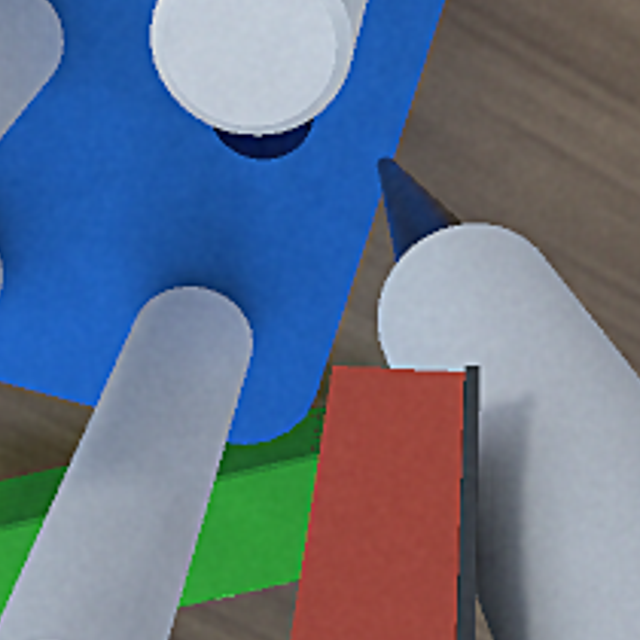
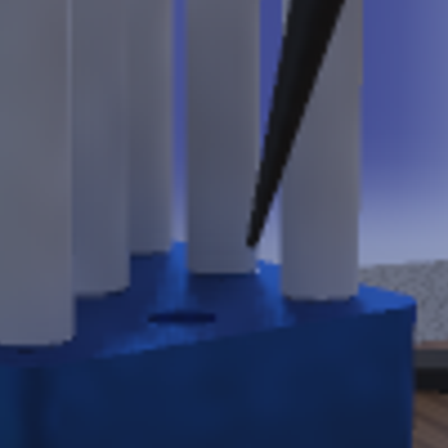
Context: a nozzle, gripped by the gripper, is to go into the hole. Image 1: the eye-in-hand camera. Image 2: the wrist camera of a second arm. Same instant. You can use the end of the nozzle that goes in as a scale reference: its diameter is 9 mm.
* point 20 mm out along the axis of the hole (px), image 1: [232, 183]
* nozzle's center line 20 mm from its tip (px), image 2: [283, 124]
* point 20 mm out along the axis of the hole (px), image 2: [182, 196]
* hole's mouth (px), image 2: [183, 318]
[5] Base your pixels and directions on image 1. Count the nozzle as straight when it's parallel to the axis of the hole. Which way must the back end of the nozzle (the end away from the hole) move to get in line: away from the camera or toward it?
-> Away from the camera
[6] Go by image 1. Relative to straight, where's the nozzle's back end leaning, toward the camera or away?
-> It's leaning toward the camera.
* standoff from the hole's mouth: 13.2 mm
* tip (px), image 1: [385, 165]
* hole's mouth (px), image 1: [261, 110]
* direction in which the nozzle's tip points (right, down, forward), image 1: [-0.22, -0.13, 0.97]
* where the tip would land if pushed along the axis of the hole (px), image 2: [251, 330]
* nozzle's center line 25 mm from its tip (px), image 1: [425, 234]
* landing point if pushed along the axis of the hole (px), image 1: [393, 118]
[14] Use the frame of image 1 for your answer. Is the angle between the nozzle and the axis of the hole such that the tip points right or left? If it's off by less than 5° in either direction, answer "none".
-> left
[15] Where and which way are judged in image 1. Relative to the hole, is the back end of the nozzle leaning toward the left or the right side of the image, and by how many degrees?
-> Toward the right side, 9 degrees
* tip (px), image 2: [251, 247]
